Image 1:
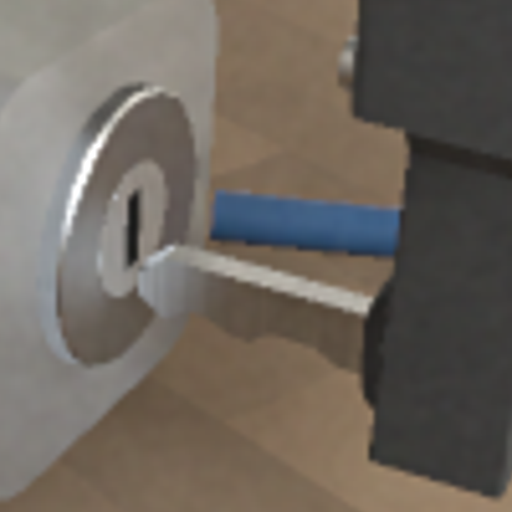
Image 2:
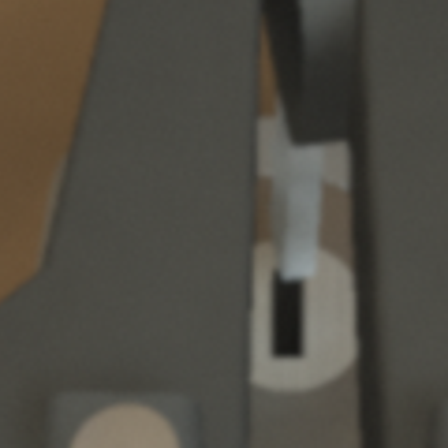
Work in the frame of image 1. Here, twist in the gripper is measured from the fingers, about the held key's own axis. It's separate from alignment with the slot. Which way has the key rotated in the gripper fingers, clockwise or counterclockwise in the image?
Counterclockwise

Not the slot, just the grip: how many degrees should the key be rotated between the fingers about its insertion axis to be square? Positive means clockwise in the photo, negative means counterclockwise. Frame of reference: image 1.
10°

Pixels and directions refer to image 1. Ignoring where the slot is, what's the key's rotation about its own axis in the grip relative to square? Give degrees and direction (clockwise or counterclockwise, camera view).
10° counterclockwise

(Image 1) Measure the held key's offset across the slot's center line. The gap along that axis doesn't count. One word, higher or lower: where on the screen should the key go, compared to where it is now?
higher

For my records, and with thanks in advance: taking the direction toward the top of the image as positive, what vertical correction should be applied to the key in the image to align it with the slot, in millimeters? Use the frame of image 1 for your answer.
+4.2 mm

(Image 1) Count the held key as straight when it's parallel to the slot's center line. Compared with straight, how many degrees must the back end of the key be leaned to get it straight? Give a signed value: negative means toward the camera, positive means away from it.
-4°

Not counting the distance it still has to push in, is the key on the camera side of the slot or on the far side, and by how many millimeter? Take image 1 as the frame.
On the far side, 2.3 mm.

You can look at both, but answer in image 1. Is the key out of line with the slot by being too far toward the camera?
No

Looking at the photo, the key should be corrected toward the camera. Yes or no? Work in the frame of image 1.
Yes

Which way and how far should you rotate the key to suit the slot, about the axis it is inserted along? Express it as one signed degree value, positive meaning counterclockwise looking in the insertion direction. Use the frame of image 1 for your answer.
-10°
